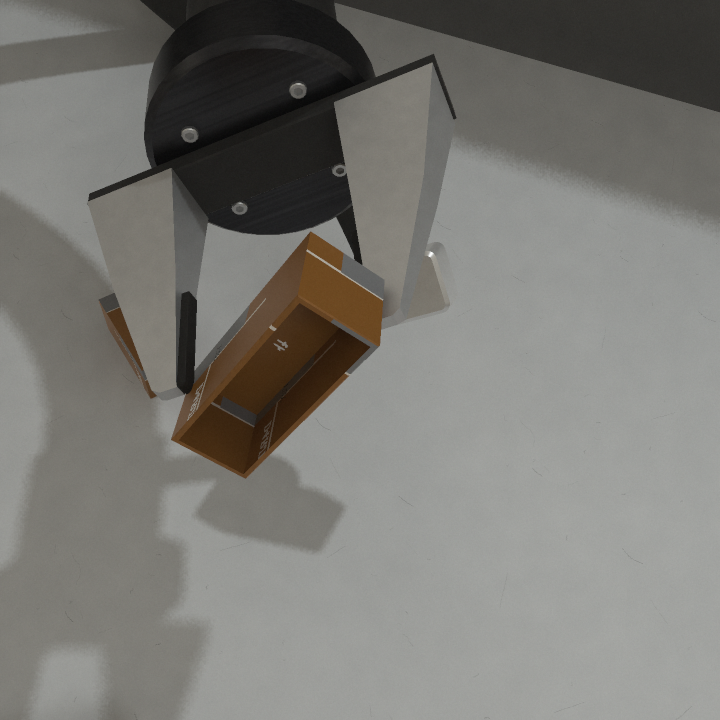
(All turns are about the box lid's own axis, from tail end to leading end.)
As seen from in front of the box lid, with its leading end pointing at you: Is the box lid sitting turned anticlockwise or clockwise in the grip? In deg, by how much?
Anticlockwise, 31 degrees

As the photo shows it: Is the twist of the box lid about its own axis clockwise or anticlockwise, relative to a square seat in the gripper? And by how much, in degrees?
Anticlockwise, 31 degrees

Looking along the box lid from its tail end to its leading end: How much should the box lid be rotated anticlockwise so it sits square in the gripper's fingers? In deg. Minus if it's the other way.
31
